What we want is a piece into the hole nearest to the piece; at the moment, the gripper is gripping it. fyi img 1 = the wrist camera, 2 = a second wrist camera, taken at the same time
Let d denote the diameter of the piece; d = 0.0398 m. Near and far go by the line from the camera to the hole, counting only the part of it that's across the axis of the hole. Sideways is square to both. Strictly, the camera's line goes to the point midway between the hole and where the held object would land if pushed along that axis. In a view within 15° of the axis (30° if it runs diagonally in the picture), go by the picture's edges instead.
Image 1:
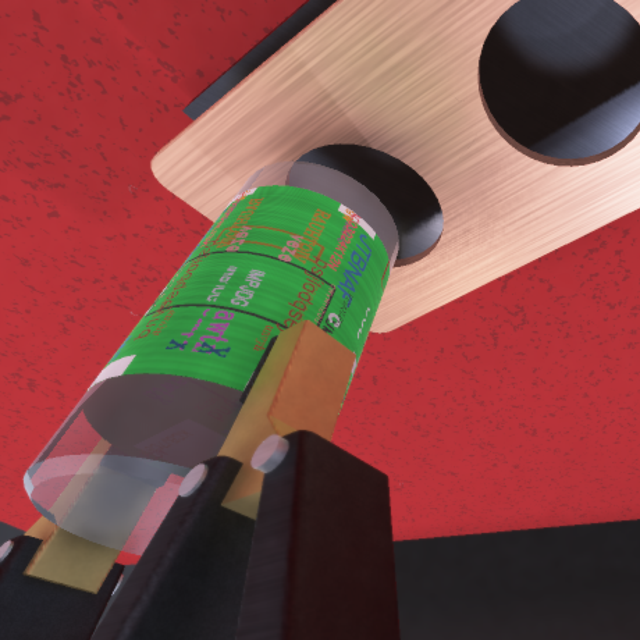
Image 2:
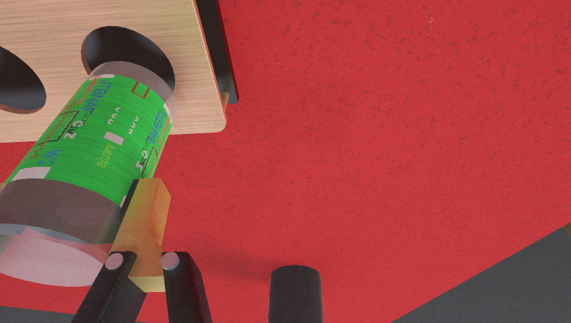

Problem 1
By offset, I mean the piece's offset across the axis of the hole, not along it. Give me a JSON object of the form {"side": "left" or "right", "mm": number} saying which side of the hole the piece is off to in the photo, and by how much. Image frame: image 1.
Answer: {"side": "left", "mm": 9}
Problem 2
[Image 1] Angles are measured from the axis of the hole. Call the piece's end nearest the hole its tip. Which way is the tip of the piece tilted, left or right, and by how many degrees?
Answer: Right, 2 degrees
